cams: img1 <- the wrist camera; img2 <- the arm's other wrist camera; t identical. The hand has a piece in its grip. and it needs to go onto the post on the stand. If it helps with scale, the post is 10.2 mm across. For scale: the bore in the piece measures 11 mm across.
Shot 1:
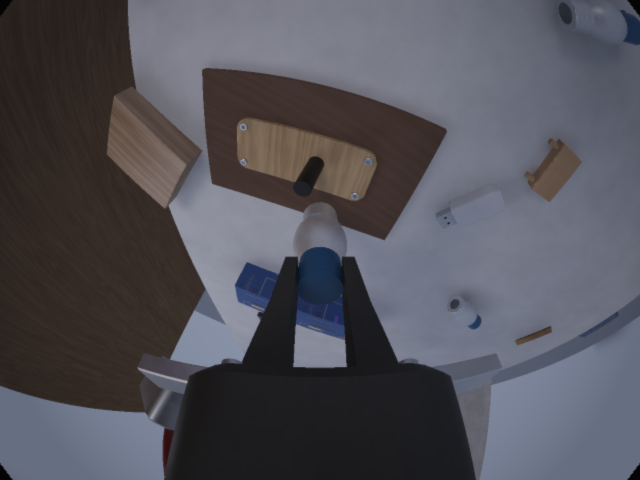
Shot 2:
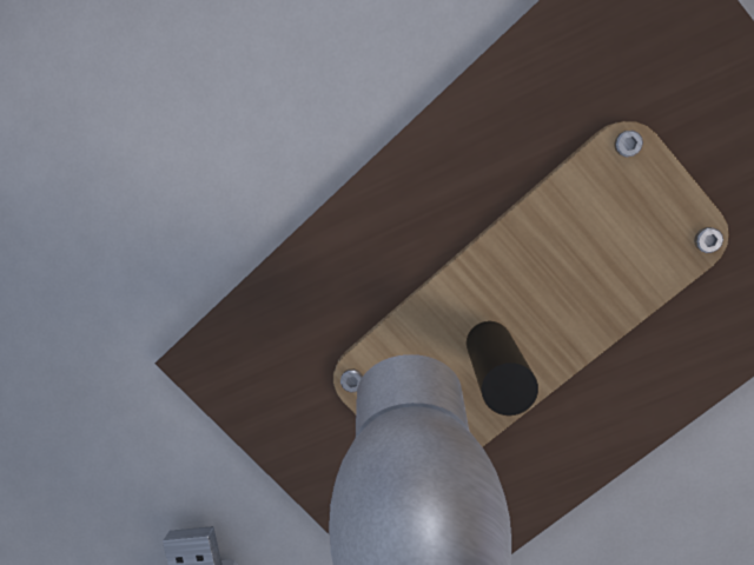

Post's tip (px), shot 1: (302,189)
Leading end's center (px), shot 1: (320,217)
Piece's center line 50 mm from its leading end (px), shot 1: (320,282)
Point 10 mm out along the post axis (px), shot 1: (295,200)
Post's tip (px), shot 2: (509,389)
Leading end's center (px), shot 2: (409,393)
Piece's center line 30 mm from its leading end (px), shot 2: (420,552)
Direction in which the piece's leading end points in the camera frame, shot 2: [0.00, -0.54, 0.84]
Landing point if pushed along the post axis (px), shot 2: (408,386)
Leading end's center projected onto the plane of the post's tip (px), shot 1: (321,213)
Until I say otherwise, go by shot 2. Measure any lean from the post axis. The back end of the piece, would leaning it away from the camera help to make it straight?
No
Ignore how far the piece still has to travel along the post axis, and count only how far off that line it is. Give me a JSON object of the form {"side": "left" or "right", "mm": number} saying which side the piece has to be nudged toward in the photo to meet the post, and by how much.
{"side": "right", "mm": 17.5}
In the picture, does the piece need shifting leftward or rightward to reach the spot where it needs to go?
It needs shifting rightward.
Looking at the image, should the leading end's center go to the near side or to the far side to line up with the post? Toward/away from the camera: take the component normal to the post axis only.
Far side
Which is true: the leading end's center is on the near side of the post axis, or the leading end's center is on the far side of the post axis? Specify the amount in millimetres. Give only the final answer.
Near side, 4.6 mm
